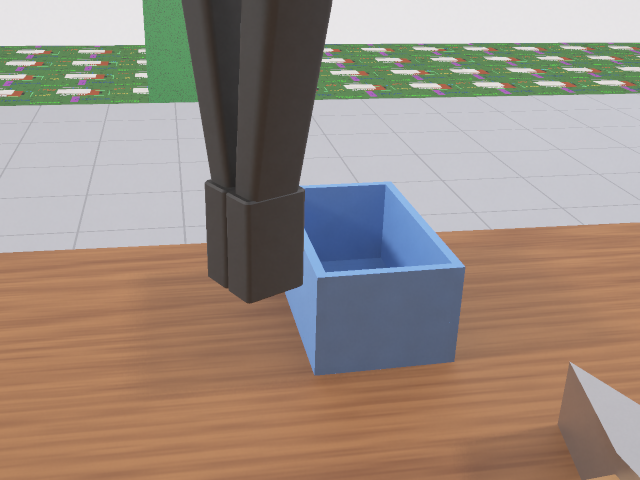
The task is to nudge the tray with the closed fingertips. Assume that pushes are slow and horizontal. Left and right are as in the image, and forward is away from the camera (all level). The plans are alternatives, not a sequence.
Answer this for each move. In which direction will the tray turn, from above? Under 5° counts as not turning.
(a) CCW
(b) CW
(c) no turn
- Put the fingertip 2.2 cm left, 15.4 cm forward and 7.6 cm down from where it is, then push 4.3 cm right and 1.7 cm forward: b
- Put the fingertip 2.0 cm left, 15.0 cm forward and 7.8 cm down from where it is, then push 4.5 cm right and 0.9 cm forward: b
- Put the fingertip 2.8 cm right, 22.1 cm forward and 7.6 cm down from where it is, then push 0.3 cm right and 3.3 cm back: c
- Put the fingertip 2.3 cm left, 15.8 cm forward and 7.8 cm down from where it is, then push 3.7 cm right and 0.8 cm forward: b
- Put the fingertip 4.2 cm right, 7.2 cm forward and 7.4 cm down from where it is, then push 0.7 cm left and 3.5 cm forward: c
